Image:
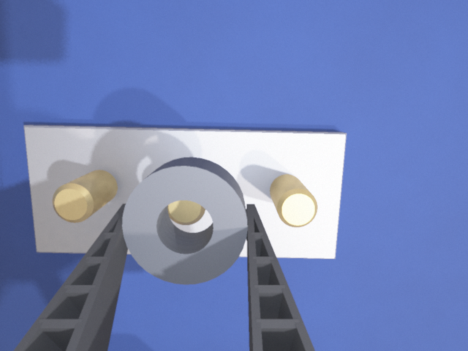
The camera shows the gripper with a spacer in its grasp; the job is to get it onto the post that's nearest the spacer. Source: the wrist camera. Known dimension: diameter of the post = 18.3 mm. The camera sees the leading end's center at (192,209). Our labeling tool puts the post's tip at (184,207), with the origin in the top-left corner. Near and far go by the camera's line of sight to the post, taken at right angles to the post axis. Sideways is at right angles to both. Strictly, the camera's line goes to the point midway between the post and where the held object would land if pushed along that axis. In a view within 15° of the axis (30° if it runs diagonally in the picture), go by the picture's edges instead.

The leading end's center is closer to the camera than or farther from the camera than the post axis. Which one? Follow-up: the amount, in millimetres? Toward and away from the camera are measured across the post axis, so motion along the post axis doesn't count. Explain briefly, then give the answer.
Leading end at (192,209), post at (184,207)
Gap along the axis ≈ 8.0 mm
Pushed straight on, it lands at (194,204)
Its miss has a component of 6.5 px closer to the camera
Scale that way ≈ 2.19 px/mm
Offset = 6.5 / 2.19 = 3.0 mm
So: closer, 3.0 mm
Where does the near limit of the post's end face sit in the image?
(191,192)
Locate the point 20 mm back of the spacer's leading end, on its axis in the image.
(185,226)
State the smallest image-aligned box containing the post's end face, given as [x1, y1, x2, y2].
[168, 191, 200, 222]
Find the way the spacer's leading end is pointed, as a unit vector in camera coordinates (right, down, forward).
[0.00, -0.20, 0.98]
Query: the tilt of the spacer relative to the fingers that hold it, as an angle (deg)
33 degrees
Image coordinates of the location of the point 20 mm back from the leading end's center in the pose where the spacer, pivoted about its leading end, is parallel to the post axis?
(185,226)
